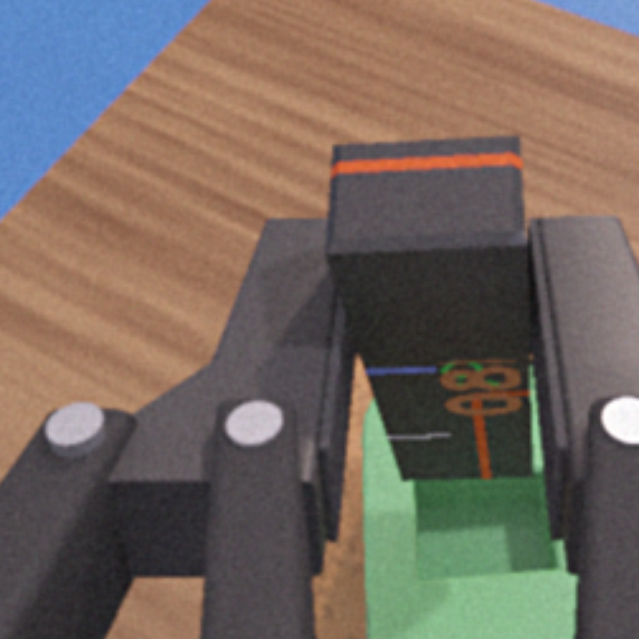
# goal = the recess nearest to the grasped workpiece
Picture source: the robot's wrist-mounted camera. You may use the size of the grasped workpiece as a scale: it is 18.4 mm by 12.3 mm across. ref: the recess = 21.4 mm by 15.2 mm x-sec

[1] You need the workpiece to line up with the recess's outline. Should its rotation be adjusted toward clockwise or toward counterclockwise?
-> It should be adjusted toward counterclockwise.

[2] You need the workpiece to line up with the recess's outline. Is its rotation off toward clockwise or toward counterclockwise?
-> It's off toward clockwise.

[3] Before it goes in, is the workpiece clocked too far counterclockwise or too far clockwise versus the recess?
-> clockwise

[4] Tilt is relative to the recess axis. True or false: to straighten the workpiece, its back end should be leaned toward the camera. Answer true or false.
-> false

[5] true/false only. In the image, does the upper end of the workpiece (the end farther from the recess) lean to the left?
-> true

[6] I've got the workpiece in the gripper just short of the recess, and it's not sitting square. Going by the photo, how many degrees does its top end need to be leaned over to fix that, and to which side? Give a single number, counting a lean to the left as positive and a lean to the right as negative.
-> -3°

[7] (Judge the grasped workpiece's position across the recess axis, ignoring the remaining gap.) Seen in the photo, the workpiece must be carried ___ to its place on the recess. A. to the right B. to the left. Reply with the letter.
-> A

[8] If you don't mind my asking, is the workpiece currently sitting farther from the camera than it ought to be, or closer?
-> farther
